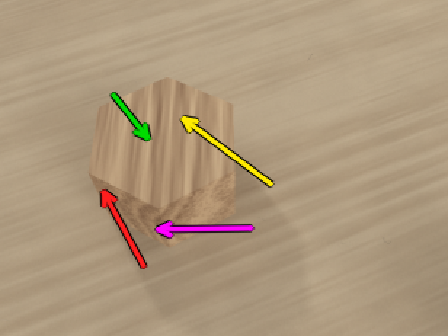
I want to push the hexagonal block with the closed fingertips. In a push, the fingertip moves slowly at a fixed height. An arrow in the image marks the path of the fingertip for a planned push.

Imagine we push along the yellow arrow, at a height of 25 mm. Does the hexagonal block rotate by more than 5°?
Yes
